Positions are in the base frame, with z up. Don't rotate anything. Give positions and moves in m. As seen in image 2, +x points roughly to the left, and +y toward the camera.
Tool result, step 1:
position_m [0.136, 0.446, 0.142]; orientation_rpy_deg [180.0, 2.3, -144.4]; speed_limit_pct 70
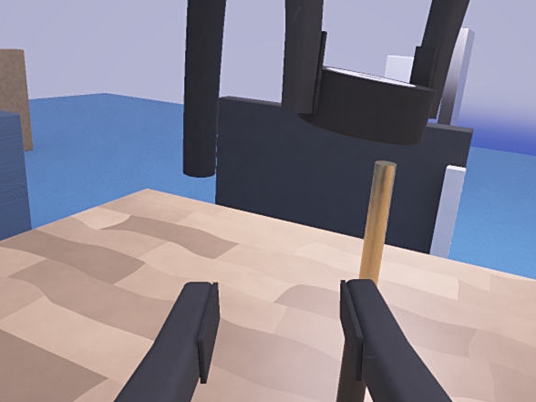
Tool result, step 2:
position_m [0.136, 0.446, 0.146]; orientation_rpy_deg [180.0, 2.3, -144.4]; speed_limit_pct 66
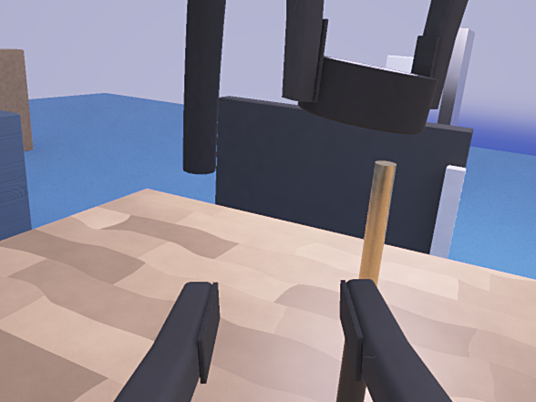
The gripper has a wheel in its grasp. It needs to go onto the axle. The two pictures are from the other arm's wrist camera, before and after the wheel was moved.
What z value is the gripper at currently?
0.146 m

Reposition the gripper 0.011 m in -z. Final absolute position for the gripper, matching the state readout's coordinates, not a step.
[0.136, 0.446, 0.135]
